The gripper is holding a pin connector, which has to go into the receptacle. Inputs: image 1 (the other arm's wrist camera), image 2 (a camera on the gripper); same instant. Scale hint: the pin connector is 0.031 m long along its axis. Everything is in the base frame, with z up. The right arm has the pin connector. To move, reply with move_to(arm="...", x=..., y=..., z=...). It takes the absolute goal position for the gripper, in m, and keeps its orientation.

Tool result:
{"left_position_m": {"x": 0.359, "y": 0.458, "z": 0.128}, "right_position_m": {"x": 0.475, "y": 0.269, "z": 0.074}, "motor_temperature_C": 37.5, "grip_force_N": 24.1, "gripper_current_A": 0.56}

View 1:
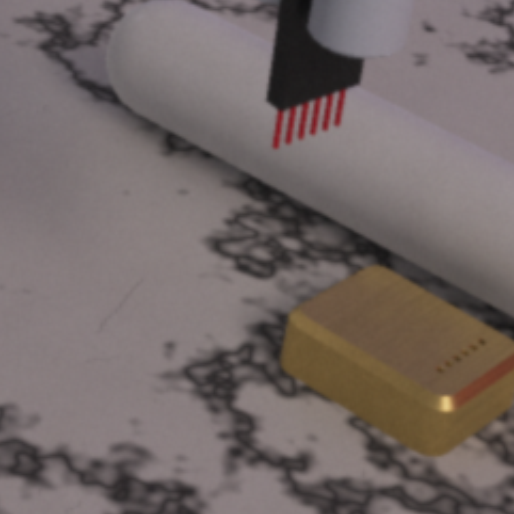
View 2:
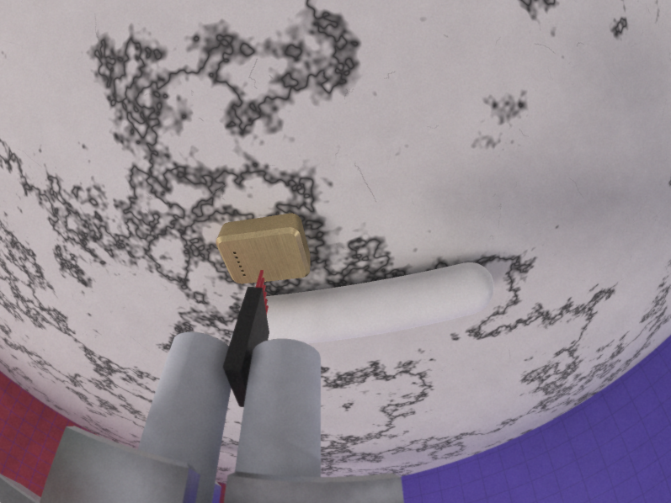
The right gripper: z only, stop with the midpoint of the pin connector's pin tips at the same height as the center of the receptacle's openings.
move_to(arm="right", x=0.475, y=0.269, z=0.034)
